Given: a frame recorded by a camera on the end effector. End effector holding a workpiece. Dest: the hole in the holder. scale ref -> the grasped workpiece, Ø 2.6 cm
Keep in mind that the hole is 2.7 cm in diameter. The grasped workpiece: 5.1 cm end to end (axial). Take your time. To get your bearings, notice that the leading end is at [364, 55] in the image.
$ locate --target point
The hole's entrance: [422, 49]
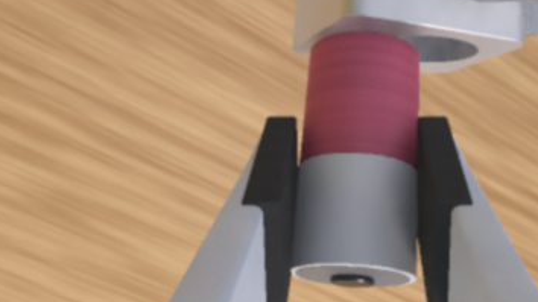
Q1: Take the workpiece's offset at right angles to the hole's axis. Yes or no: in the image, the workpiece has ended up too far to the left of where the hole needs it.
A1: Yes
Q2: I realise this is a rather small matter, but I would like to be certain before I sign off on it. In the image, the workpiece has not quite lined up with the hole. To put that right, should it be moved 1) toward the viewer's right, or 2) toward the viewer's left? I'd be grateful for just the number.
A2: 1
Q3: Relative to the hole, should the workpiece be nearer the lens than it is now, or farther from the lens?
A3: Farther
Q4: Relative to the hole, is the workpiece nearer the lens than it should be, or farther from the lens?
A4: Nearer
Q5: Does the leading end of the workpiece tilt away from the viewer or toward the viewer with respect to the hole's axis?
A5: away
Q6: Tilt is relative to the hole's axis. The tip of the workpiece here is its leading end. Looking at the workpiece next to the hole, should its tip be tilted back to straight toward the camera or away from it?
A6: Its tip should be tilted back toward the camera.
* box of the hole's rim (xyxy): [367, 35, 478, 62]
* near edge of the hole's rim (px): [425, 35]
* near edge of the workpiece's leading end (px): [363, 29]
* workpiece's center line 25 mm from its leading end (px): [359, 157]
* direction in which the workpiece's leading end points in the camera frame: [0.06, -0.86, 0.50]
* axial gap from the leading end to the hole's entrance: 3 mm
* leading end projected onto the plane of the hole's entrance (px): [365, 44]
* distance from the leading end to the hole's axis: 14 mm
